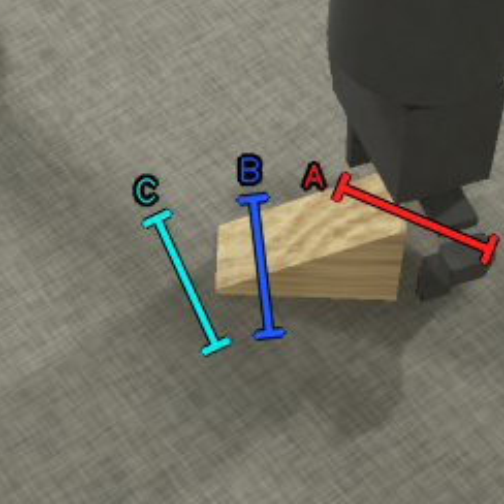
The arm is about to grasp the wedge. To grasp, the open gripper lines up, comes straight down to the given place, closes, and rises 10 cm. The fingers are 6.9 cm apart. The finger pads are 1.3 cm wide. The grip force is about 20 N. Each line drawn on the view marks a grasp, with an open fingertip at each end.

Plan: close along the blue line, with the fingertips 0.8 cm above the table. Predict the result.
It's held firmly, and lifts cleanly.
